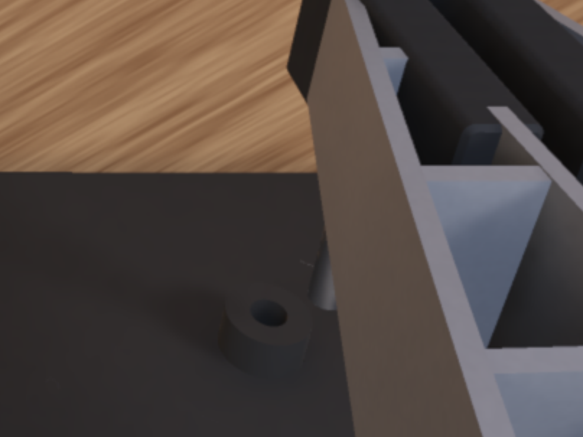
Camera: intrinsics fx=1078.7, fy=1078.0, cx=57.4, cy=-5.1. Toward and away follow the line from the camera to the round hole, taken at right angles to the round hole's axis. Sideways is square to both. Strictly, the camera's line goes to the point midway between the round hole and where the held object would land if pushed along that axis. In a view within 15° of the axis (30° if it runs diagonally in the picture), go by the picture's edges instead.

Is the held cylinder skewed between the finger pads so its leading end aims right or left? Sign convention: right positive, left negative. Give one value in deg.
0
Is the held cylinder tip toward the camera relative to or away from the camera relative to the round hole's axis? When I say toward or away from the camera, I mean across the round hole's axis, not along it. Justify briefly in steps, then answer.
Leading end at (324, 300), round hole at (268, 312)
Gap along the axis ≈ 8.2 mm
Pushed straight in, it lands at (311, 347)
Its miss has a component of 19.3 px toward the camera
Scale that way ≈ 5.08 px/mm
Offset = 19.3 / 5.08 = 3.8 mm
Answer: Toward
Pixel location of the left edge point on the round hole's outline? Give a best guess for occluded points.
(250, 306)
